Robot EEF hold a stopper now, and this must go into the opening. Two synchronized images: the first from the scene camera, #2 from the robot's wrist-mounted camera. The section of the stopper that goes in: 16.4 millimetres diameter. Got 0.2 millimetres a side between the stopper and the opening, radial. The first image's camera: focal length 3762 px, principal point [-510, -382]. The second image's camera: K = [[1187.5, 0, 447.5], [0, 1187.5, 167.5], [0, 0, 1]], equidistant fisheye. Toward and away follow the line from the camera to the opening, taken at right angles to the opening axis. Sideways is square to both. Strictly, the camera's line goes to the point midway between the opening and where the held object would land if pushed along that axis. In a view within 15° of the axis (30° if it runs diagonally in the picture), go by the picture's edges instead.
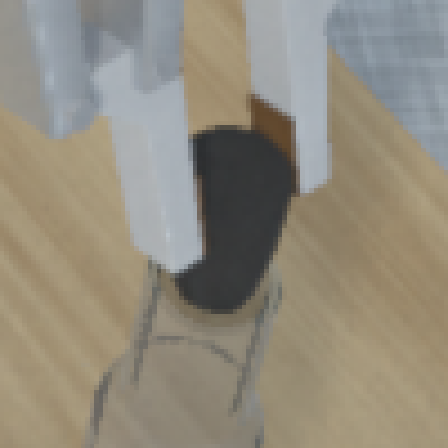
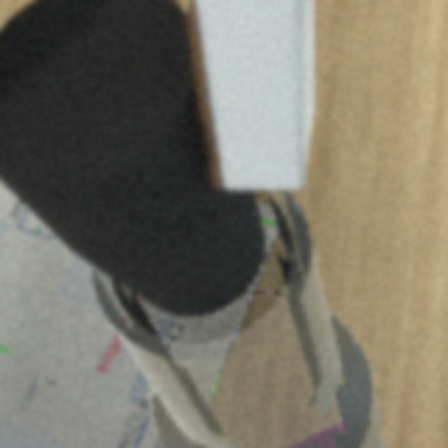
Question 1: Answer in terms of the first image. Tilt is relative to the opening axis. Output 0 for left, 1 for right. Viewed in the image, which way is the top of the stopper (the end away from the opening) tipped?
0

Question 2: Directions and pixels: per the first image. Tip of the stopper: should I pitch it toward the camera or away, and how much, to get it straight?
Toward, 6°
